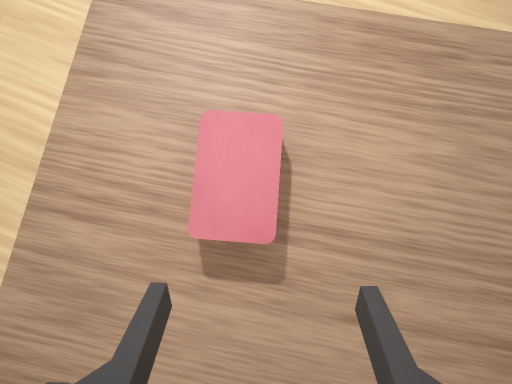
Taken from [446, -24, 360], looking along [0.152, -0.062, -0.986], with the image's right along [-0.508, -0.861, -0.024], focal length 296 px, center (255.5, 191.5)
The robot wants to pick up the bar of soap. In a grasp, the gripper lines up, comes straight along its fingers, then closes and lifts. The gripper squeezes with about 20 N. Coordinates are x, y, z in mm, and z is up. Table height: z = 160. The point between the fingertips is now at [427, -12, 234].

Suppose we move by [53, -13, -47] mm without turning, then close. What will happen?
It's held firmly, and lifts cleanly.
